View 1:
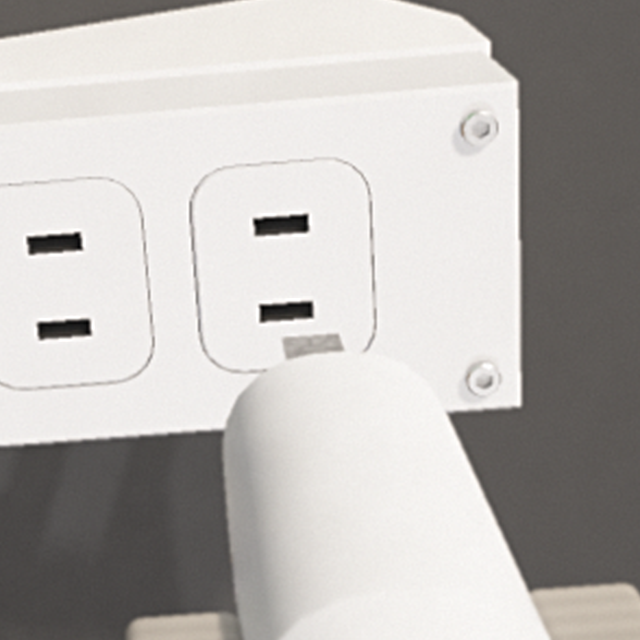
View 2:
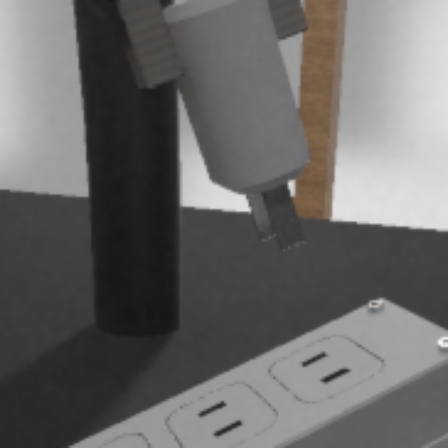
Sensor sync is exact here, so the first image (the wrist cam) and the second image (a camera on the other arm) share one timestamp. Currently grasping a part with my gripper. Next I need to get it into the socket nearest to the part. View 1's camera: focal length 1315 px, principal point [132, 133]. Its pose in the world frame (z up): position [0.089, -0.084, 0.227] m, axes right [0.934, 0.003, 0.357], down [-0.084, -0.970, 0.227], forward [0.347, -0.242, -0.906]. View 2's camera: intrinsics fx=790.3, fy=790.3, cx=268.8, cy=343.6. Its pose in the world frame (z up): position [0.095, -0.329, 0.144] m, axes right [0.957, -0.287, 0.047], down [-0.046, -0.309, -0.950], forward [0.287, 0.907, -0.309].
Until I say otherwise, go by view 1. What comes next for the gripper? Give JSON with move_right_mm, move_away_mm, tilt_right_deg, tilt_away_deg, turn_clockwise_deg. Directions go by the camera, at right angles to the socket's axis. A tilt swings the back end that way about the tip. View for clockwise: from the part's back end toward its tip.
{"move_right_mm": 0.5, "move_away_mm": 0.3, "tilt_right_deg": 0, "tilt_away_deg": 0, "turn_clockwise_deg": 0}
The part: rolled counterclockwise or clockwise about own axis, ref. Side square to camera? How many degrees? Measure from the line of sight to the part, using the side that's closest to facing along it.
Clockwise, 10°
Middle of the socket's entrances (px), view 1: [283, 268]
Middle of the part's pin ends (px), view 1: [312, 392]
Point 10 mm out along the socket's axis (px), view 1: [291, 297]
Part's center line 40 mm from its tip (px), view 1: [373, 622]
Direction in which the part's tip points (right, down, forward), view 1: [0.01, -0.28, 0.96]
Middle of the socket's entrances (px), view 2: [324, 367]
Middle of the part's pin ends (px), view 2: [282, 241]
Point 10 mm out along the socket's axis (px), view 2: [314, 334]
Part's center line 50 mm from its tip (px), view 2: [216, 32]
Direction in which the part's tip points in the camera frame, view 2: [0.29, 0.86, 0.42]
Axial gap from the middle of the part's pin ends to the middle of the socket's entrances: 36.7 mm
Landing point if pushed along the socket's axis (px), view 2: [322, 367]
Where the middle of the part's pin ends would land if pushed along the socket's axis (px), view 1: [279, 267]
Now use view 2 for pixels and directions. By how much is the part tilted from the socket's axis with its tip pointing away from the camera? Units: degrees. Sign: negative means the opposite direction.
0
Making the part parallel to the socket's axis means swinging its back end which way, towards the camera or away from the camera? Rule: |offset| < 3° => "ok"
ok
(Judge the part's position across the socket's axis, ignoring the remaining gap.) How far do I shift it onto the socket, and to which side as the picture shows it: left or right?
0.6 mm to the right
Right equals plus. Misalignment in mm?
-0.6 mm
